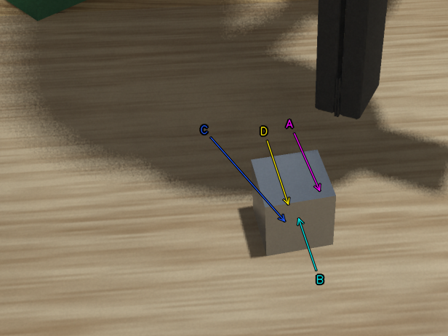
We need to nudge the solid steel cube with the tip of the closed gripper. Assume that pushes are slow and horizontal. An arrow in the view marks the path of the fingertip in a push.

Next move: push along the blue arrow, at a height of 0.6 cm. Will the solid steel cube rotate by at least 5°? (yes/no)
yes
